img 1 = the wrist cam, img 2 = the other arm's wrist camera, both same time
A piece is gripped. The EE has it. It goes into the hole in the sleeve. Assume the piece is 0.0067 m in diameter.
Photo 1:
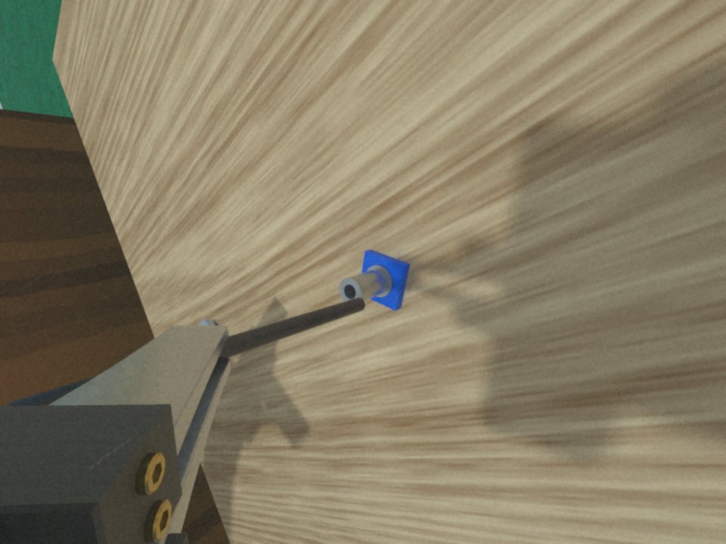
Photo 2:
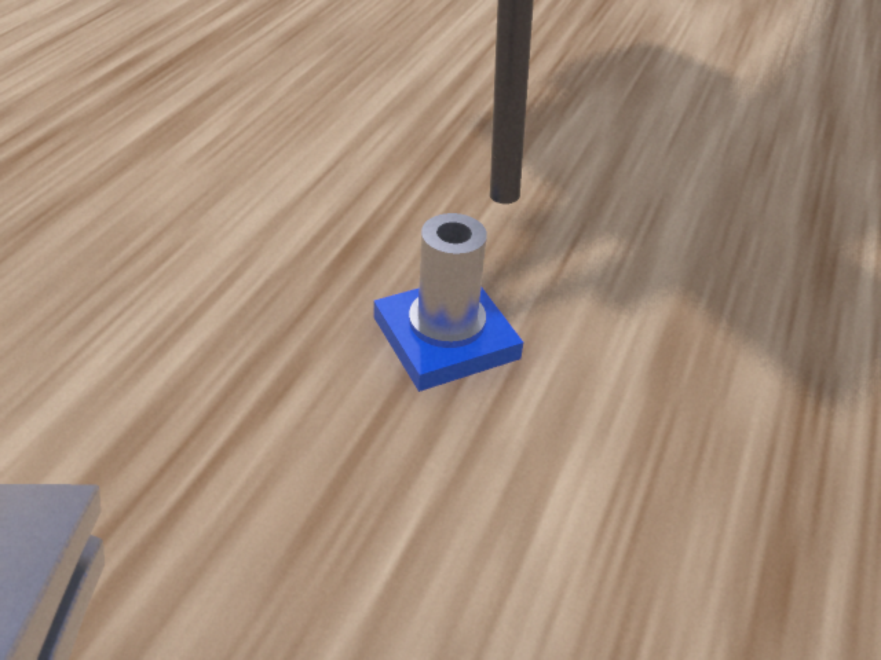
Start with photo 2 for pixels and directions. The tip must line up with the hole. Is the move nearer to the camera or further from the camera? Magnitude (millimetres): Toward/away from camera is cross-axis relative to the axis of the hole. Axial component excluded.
nearer, 6.2 mm

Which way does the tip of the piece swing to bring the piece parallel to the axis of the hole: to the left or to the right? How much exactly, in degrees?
left, 3°

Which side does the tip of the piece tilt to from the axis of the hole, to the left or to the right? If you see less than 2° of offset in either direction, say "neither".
right

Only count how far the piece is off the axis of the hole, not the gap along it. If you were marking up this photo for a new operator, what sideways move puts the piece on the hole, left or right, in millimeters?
Left, 10.2 mm

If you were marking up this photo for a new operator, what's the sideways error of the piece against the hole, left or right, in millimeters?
Right, 10.2 mm

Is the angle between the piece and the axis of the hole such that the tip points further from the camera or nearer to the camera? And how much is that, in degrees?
nearer, 1°
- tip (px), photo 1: (359, 304)
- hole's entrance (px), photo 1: (349, 291)
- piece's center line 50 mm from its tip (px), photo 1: (271, 332)
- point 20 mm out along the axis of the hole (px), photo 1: (322, 302)
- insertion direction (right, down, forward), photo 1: [0.61, -0.19, 0.77]
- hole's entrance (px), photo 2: (454, 232)
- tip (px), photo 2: (504, 195)
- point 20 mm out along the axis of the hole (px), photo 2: (460, 154)
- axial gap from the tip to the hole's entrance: 6.9 mm
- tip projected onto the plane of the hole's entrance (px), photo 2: (501, 220)
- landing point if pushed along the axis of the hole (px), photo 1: (368, 300)

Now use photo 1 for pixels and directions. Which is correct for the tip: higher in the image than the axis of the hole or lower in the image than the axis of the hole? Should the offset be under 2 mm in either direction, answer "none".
lower

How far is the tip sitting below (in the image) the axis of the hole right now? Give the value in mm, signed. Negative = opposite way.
7.5
